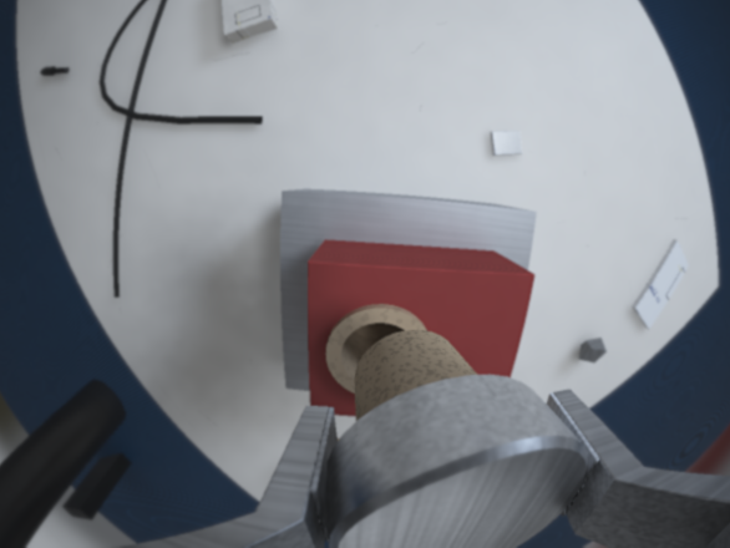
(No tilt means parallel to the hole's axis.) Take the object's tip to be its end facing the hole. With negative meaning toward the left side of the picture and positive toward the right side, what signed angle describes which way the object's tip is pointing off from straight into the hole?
-6°

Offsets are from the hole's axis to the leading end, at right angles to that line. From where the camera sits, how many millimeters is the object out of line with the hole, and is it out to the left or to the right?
7.1 mm, to the right

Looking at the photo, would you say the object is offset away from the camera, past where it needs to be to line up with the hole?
No

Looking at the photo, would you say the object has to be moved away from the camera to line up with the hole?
Yes

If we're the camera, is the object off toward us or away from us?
toward us

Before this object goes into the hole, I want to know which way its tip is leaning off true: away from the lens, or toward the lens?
Toward the lens
